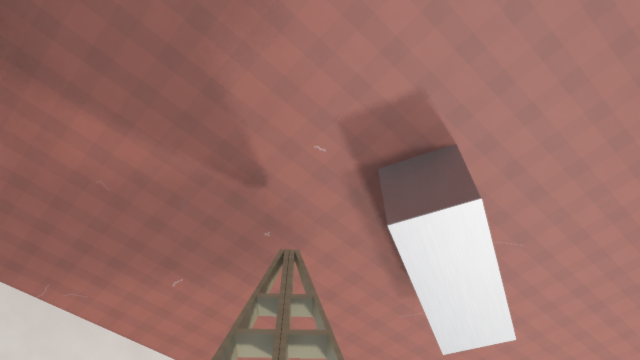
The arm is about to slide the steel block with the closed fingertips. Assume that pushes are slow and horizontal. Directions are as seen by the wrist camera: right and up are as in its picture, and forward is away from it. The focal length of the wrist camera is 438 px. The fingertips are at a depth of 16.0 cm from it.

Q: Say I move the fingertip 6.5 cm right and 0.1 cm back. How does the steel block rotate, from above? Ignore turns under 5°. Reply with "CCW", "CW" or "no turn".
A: CW

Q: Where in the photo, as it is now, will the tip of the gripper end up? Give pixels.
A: [467, 254]
